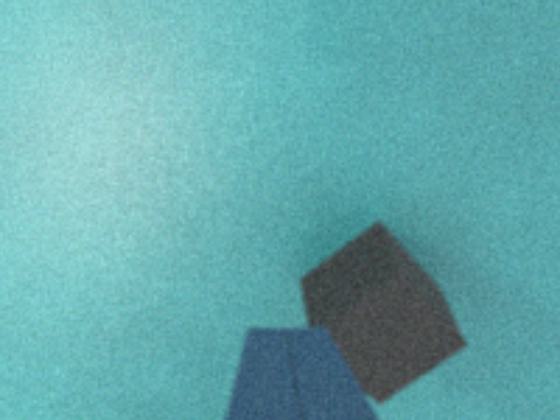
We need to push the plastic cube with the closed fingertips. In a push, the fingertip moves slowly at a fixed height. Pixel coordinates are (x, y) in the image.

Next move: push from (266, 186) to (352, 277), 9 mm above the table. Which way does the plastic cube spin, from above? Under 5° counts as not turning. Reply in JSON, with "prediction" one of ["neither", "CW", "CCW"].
{"prediction": "neither"}
